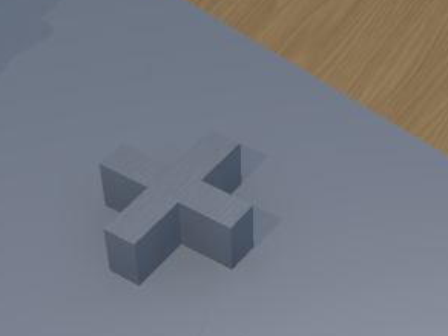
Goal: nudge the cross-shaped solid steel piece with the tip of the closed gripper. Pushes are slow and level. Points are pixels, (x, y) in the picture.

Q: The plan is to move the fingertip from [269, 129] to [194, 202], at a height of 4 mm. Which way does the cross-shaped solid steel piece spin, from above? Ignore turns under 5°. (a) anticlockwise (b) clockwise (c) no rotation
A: c
